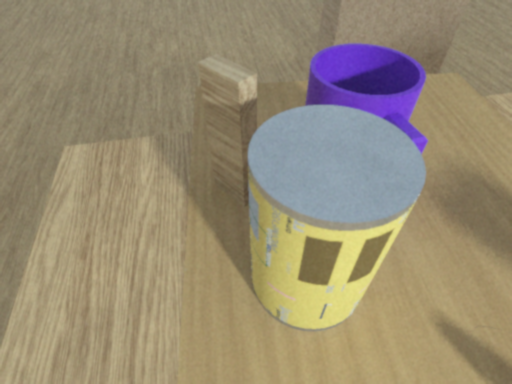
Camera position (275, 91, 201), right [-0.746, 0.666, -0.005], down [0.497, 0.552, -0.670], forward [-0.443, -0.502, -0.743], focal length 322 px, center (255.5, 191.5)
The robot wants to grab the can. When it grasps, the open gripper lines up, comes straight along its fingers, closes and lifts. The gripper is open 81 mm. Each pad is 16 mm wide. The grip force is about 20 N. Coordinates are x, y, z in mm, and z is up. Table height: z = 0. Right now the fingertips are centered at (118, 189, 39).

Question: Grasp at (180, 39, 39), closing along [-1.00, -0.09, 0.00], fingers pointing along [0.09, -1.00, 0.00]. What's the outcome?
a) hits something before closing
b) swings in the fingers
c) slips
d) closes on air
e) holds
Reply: e
